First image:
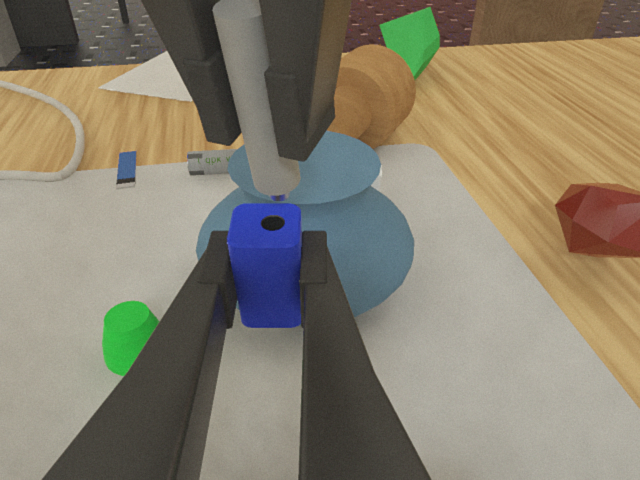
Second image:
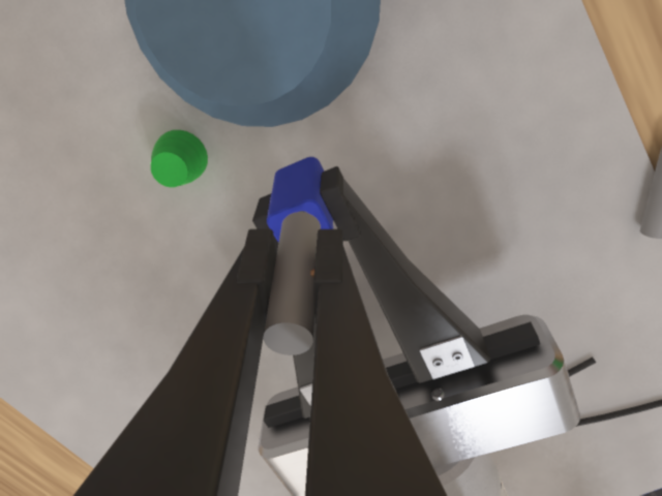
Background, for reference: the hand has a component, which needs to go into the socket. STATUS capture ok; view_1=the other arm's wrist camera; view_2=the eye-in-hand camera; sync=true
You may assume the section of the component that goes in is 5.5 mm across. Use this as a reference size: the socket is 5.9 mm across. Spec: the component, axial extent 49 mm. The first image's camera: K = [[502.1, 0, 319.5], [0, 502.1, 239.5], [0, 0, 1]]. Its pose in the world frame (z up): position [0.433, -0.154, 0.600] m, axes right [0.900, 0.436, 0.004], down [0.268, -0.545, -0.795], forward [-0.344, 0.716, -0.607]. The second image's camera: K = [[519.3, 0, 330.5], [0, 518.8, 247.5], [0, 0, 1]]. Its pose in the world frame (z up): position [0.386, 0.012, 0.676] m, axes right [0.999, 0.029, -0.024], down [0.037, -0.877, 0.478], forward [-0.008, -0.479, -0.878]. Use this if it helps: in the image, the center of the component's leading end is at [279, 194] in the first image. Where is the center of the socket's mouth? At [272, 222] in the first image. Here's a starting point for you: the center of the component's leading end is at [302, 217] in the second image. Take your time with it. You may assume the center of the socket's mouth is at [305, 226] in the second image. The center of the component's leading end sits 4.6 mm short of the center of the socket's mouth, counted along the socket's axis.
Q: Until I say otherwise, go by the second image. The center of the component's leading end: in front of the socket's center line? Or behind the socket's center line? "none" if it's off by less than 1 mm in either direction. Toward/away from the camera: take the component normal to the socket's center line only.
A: in front
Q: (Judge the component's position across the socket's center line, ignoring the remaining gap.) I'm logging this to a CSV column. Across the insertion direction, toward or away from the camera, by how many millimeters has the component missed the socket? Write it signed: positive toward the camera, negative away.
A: 6.0
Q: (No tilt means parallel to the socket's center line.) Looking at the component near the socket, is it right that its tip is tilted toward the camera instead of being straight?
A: Yes
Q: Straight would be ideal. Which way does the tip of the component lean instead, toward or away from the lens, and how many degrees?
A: Toward the lens, 6°
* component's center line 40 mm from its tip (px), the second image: [291, 312]
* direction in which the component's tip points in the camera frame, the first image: [0.08, 0.67, 0.74]
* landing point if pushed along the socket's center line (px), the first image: [280, 208]
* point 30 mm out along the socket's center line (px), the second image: [303, 282]
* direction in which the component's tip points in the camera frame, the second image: [0.03, -0.64, 0.76]
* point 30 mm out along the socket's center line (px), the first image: [264, 119]
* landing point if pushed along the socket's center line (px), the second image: [302, 210]
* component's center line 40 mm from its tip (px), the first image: [252, 50]
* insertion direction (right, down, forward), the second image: [-0.01, -0.56, 0.83]
